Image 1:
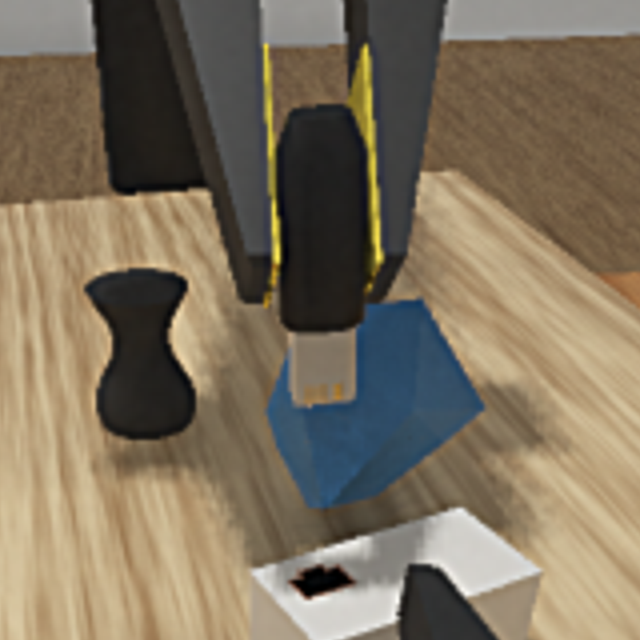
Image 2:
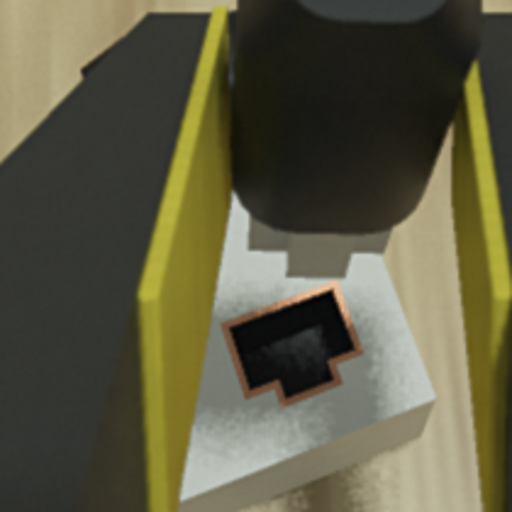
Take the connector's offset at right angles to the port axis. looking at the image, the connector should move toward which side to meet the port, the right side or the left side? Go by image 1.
the right side
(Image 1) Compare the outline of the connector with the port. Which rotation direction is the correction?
Counterclockwise
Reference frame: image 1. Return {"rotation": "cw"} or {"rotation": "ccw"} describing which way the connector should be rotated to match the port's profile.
{"rotation": "ccw"}
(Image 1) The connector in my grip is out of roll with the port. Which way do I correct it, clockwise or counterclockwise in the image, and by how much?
Counterclockwise, by 21°.
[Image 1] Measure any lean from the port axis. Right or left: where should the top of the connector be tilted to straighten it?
right
